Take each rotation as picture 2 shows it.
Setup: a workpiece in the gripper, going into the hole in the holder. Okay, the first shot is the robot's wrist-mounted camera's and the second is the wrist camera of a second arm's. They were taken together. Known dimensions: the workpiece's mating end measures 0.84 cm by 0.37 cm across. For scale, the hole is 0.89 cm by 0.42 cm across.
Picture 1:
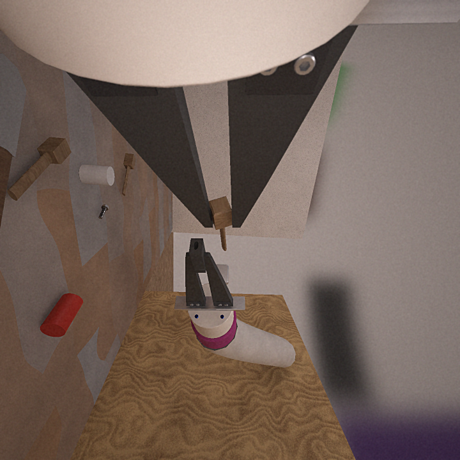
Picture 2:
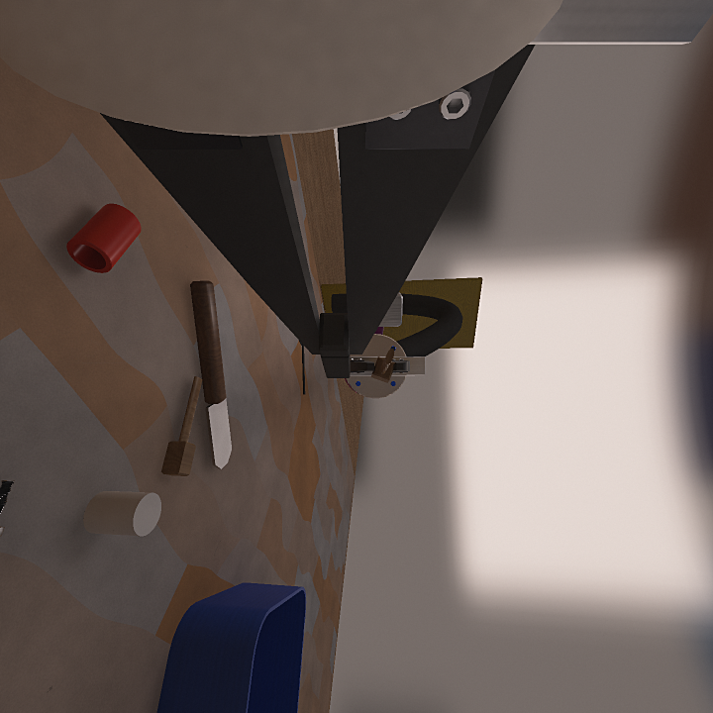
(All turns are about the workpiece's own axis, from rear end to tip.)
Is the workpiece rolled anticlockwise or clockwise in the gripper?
clockwise
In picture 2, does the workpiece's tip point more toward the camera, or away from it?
toward
